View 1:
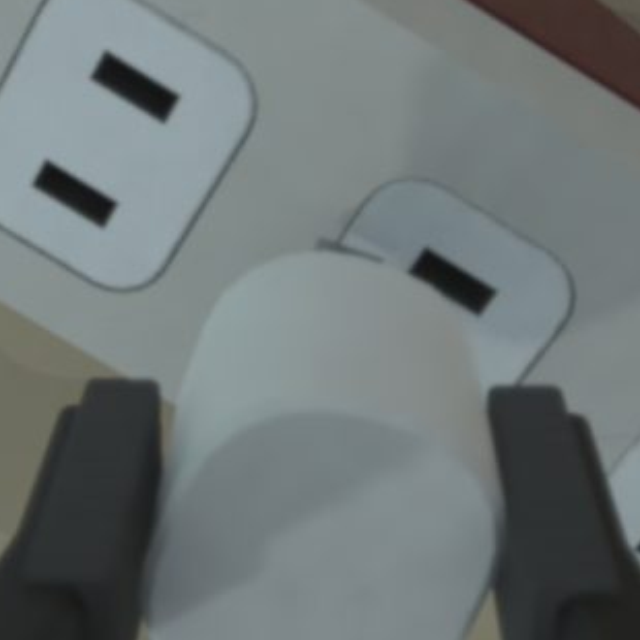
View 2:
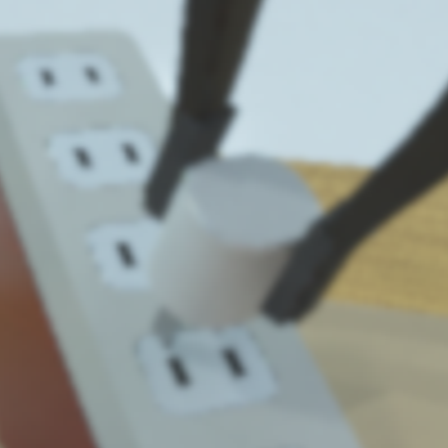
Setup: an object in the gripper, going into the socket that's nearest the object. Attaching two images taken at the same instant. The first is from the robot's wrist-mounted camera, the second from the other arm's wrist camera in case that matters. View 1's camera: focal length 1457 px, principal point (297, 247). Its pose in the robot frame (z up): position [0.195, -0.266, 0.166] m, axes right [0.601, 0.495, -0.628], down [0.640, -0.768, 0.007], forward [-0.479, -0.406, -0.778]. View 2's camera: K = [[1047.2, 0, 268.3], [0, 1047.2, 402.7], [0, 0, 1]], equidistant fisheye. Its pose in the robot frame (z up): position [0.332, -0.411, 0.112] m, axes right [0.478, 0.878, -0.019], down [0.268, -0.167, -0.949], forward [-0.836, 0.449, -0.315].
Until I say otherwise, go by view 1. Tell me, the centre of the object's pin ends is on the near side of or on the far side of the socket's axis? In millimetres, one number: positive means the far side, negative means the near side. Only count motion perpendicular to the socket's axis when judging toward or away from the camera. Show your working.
View 1: tip at (324, 311), socket at (416, 331)
View 2: tip at (184, 330), socket at (206, 367)
Let g be the gap along the axis, d the offset away from view 1's camera, and s the offset to the right in view 1
s ≈ -9.0 mm
In view 1 it looks -0.3 mm out along the axis: 0.45 g + 0.89 d + 0.06 s = -0.3
In view 2 it looks 5.8 mm out along the axis: 0.67 g - 0.6 d - 0.43 s = 5.8
Solving: g = 2.1 mm, d = -0.8 mm
Answer: -0.8

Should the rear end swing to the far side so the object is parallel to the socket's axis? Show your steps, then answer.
If it were straight, the object would be seen about 27° from end-on
It's seen about 25° from end-on
Its rear end leans 27 - 25 = 2° to the near side, so its tip points to the far side
Answer: yes

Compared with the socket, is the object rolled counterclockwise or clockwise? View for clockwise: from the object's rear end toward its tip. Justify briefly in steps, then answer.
Across its tip, its midline runs from (293, 300) to (355, 321)
Matched to the socket, that would run from (295, 295) to (352, 326)
So it's rolled about 11° counterclockwise
Answer: counterclockwise

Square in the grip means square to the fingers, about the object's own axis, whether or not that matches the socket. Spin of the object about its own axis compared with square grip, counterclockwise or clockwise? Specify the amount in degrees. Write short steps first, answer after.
Across its tip, its midline runs from (293, 300) to (355, 321)
Square in the fingers, that would run from (291, 310) to (357, 311)
So it's rolled about 19° clockwise
Answer: 19° clockwise

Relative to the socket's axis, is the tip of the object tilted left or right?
left

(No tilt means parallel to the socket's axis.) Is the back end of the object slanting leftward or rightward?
It slants rightward.
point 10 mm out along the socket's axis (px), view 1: (407, 380)
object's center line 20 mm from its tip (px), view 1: (322, 415)
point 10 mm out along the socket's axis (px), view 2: (217, 335)
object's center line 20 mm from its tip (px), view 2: (215, 272)
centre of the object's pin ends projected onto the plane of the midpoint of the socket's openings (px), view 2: (182, 337)
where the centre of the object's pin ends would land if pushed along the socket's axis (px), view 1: (327, 301)

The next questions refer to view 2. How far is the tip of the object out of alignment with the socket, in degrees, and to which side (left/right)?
7 degrees, left
